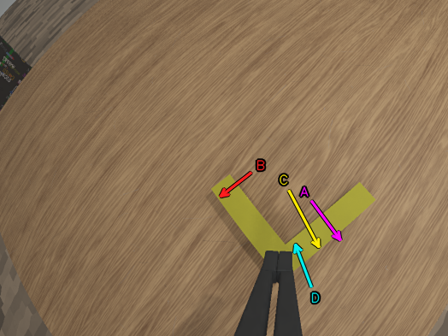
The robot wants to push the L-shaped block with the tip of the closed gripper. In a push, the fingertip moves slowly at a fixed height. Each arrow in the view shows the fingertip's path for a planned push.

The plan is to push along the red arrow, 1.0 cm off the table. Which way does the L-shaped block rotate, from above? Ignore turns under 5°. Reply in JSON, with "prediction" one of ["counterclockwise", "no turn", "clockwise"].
{"prediction": "counterclockwise"}
